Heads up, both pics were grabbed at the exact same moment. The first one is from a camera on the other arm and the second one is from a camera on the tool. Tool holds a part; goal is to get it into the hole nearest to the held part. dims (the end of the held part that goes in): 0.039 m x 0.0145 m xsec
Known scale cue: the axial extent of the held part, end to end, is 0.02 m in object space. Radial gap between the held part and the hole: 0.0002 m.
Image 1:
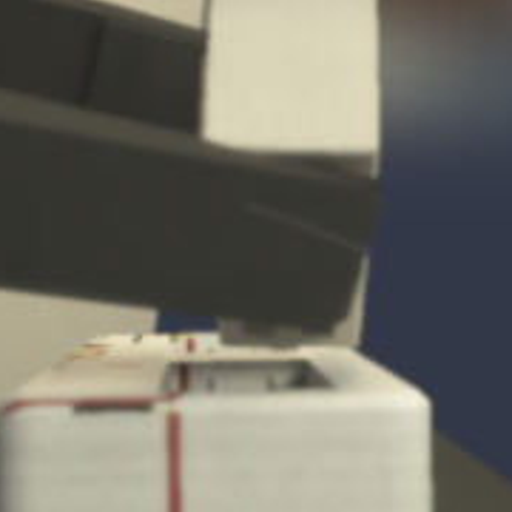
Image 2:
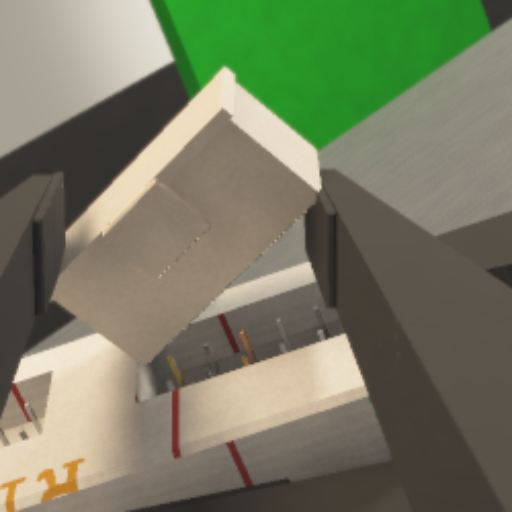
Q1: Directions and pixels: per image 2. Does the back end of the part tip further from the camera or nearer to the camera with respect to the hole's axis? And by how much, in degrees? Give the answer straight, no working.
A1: further, 8.4°
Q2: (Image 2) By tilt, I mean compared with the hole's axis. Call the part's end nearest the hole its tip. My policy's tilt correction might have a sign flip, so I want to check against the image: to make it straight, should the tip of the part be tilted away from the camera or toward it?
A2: The tip should be tilted away from the camera.
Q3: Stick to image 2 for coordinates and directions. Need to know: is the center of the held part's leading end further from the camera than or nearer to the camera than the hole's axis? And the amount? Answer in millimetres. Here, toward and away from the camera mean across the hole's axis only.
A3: further, 4.5 mm
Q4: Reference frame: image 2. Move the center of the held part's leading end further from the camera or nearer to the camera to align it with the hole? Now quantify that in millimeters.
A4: nearer, 4.5 mm
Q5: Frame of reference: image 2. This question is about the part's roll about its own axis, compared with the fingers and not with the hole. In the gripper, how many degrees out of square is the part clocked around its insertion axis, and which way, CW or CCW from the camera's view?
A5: 5.5° CW
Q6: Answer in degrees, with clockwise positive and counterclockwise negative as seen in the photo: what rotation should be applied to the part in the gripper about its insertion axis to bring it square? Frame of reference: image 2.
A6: -5.5°
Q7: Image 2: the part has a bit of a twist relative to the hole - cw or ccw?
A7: cw
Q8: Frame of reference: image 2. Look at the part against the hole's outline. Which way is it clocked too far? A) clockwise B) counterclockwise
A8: A
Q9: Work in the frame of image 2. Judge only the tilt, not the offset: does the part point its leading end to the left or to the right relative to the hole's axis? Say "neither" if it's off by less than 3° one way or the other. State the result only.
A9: right
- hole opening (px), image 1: [242, 373]
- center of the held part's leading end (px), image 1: [290, 260]
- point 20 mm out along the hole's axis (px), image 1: [240, 160]
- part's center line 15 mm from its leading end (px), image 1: [291, 127]
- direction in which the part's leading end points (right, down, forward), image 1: [-0.01, 0.86, -0.50]
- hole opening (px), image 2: [258, 330]
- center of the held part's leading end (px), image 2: [232, 258]
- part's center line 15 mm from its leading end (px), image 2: [157, 198]
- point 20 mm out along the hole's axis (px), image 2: [211, 222]
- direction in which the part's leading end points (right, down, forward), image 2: [0.75, 0.63, 0.20]
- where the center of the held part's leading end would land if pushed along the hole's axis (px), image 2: [255, 312]
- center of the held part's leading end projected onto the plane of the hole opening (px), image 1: [291, 372]
